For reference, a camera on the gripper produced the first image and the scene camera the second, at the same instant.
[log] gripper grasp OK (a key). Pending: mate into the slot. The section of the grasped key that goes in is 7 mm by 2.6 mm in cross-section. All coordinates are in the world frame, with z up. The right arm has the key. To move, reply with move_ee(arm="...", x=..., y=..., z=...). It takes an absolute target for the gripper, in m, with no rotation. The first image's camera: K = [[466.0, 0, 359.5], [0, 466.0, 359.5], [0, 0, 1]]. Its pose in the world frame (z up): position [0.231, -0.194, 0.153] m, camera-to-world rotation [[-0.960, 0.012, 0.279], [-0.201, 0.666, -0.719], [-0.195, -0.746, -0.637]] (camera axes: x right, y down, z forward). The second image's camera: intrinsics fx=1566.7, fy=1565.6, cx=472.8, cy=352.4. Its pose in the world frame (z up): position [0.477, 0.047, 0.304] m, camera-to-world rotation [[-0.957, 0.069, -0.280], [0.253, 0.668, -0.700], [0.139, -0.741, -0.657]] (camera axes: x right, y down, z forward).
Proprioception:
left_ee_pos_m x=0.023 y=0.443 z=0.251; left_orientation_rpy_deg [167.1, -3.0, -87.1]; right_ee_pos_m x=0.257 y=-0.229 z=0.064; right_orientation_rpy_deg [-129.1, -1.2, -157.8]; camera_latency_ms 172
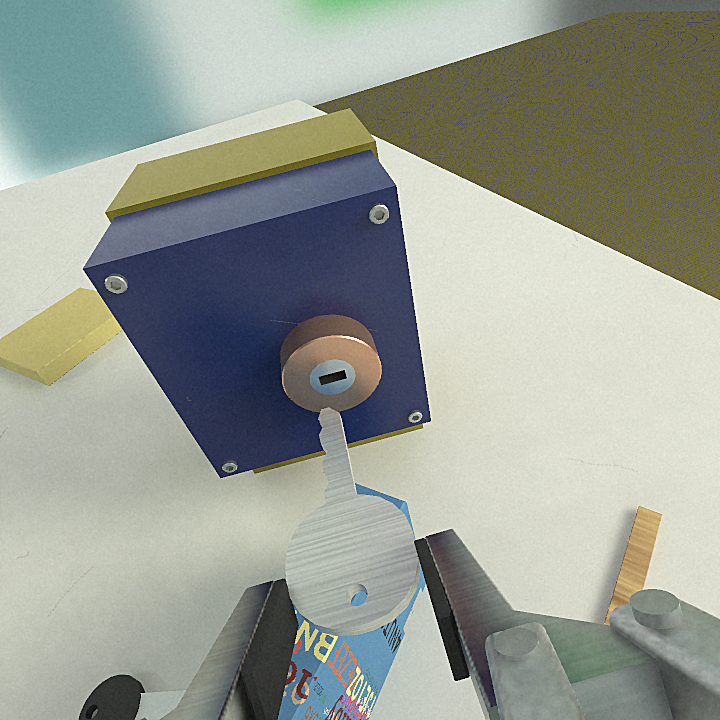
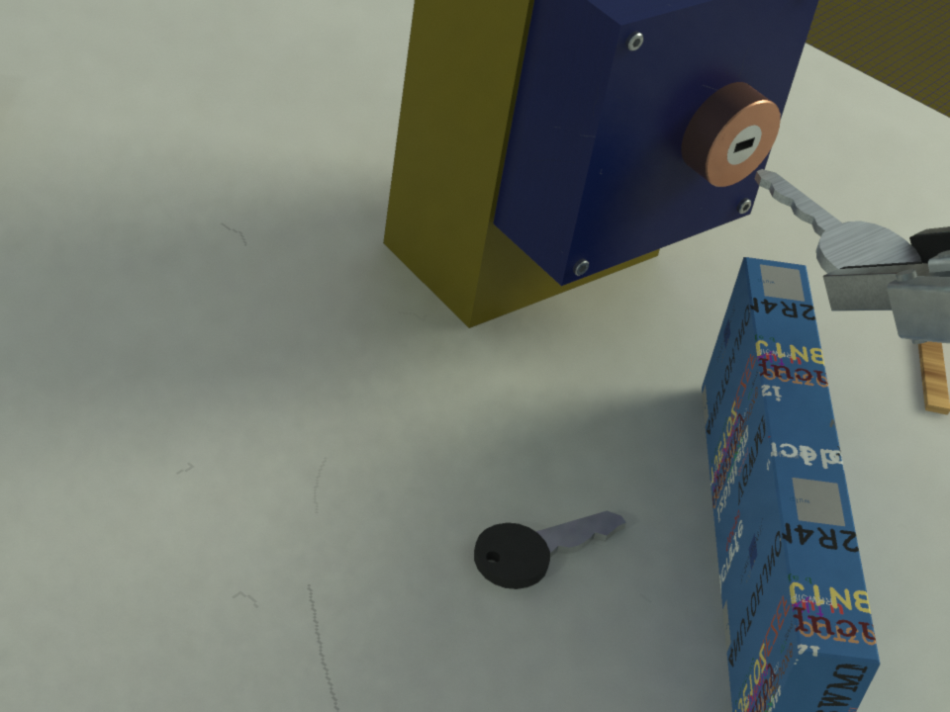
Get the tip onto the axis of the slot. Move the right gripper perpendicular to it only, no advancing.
move_ee(arm="right", x=0.254, y=-0.230, z=0.066)

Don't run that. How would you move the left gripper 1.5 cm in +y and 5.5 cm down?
move_ee(arm="left", x=0.023, y=0.458, z=0.196)
